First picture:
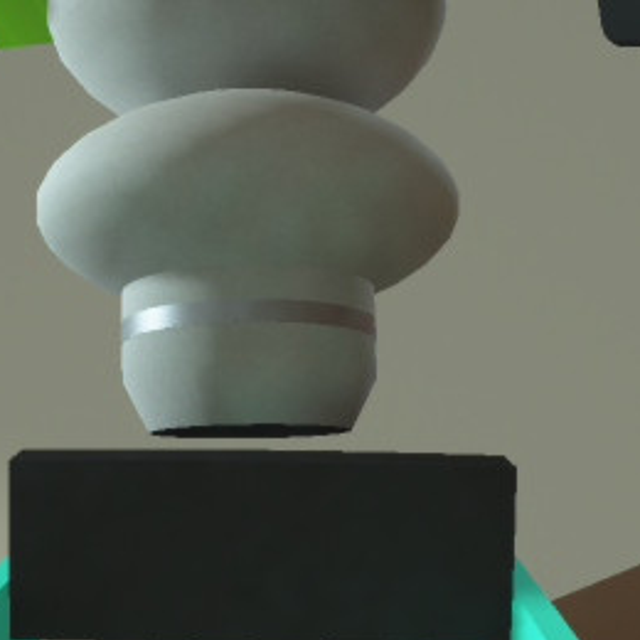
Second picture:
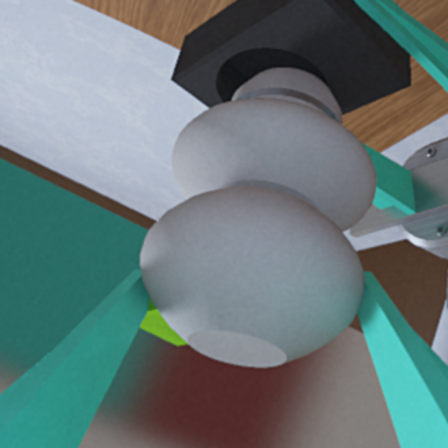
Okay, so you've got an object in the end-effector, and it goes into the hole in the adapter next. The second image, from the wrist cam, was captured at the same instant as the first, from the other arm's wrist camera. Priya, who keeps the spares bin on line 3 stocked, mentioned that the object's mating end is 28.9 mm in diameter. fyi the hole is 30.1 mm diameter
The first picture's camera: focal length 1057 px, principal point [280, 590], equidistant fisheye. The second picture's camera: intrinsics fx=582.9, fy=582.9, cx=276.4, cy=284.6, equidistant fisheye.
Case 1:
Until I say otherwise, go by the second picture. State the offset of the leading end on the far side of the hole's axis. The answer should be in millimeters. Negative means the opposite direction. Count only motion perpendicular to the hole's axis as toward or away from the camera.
0
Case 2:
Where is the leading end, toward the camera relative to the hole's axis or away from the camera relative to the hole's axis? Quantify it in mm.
0 mm
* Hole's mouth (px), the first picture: [225, 451]
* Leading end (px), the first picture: [250, 431]
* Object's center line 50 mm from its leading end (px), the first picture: [246, 29]
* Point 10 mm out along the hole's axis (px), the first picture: [226, 367]
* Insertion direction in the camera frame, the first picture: [-0.02, 0.99, 0.12]
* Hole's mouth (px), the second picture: [271, 89]
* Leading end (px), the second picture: [289, 99]
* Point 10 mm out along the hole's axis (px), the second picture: [266, 117]
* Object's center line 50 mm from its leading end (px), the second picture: [253, 266]
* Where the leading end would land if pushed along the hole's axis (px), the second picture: [290, 93]
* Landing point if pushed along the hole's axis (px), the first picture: [249, 451]
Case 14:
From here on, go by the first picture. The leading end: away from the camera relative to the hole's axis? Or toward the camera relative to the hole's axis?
Toward
